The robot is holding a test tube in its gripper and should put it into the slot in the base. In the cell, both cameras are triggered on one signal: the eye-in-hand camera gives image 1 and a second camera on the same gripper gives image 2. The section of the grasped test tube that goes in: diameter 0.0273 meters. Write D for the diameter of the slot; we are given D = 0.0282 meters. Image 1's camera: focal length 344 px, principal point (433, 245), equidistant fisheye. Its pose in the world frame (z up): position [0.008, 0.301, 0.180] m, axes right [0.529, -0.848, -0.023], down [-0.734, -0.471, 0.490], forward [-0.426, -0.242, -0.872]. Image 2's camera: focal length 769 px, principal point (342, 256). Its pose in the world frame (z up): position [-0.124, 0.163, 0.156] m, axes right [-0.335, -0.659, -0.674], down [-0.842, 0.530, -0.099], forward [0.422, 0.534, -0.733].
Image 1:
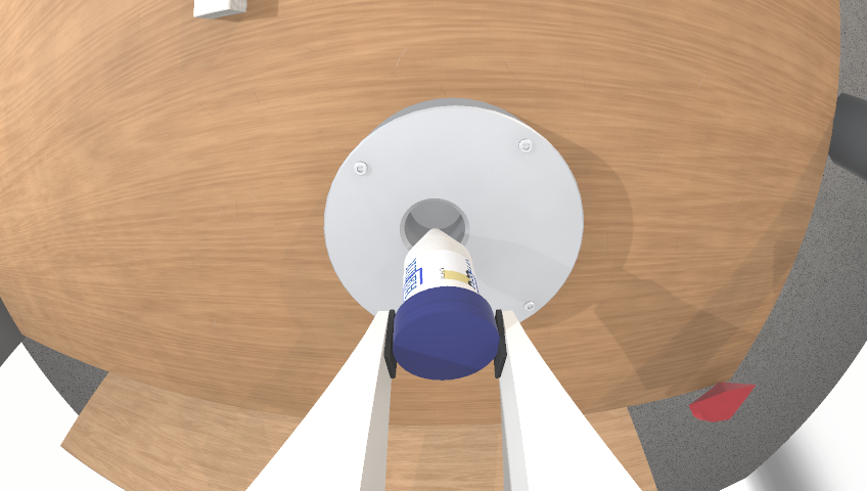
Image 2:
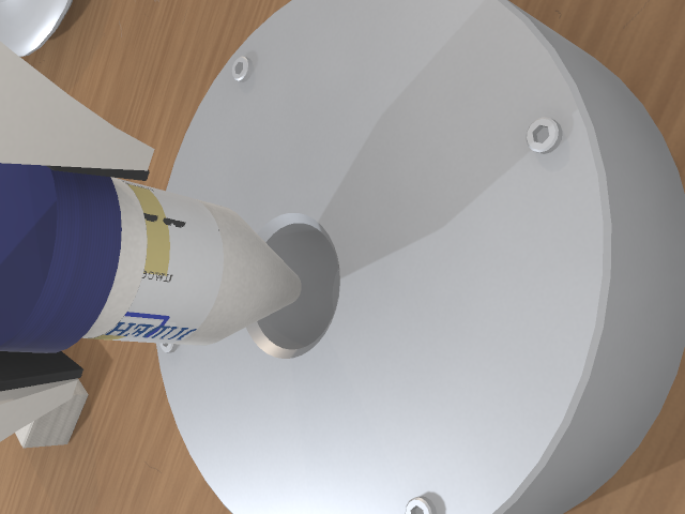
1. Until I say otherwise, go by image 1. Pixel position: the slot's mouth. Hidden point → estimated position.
(434, 231)

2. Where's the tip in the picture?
(434, 234)

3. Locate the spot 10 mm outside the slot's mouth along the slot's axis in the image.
(434, 241)

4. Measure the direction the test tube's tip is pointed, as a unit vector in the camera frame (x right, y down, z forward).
[-0.05, -0.54, 0.84]

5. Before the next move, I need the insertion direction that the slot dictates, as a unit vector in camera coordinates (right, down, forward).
[0.02, -0.49, 0.87]

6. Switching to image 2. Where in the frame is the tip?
(289, 288)

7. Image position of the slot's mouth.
(286, 285)

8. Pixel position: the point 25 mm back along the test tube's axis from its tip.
(204, 274)

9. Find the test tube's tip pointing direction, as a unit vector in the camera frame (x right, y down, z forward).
[0.60, 0.14, 0.78]

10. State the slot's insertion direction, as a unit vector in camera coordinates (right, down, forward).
[0.67, 0.10, 0.73]

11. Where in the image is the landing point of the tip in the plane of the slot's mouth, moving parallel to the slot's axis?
(291, 288)

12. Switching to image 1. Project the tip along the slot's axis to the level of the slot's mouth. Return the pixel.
(434, 234)

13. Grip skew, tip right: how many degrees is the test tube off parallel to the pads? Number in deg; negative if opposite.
-4

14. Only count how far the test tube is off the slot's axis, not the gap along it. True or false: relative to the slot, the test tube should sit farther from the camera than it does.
False

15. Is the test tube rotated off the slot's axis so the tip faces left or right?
left

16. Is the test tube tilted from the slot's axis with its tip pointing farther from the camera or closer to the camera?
closer

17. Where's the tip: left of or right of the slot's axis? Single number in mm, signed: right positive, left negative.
0
